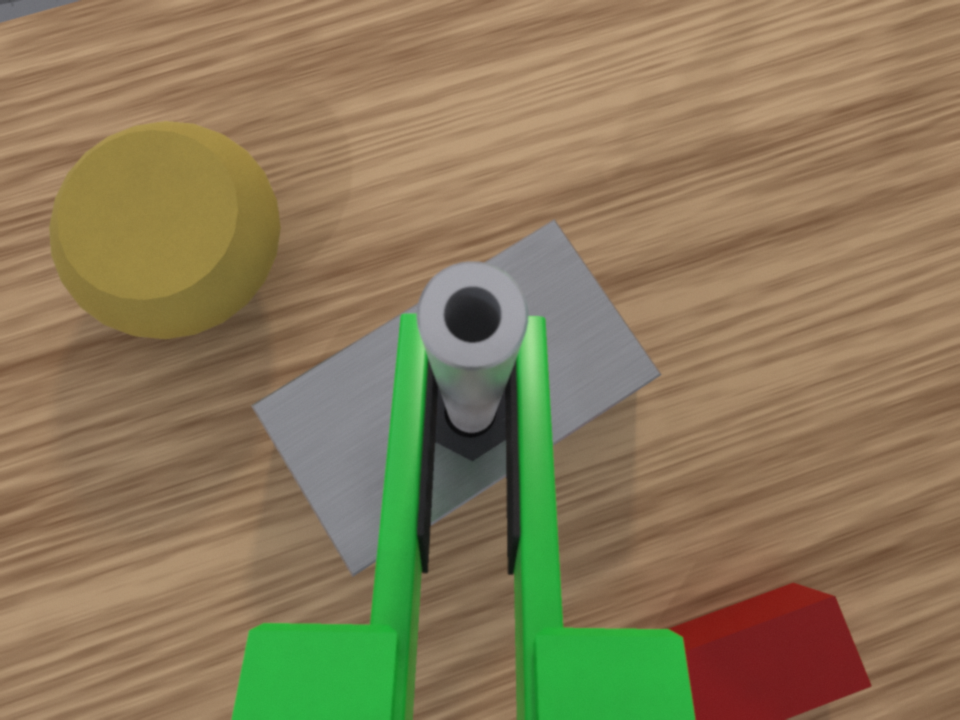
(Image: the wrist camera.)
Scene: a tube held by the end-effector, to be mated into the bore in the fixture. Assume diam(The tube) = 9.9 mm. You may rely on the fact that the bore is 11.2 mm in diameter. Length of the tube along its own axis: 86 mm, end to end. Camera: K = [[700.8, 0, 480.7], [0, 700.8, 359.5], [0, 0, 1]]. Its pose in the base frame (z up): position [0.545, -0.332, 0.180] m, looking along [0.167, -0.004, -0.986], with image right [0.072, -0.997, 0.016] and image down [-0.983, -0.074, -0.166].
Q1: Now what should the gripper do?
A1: It's lined up and straight, so guide it straight in.
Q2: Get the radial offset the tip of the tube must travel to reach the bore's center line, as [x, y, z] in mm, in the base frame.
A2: [-0.3, 0.2, 0.0]
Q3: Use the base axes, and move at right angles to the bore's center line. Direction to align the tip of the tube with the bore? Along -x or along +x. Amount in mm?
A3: -x, 0.3 mm
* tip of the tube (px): (471, 408)
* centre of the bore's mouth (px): (470, 411)
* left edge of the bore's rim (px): (444, 411)
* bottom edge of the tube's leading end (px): (471, 432)
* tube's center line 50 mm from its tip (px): (471, 374)
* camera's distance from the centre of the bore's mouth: 15.0 cm
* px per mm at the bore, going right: 4.7
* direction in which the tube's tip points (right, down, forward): [-0.01, 0.16, 0.99]
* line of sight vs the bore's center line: 5°
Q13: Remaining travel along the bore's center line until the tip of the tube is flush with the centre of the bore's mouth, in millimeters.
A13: Unclear from nearly end-on: roughly 0 to 7 mm. A look from the side would settle it.
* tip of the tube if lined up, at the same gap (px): (470, 410)
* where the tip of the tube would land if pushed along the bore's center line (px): (471, 410)
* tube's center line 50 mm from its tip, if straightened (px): (472, 373)
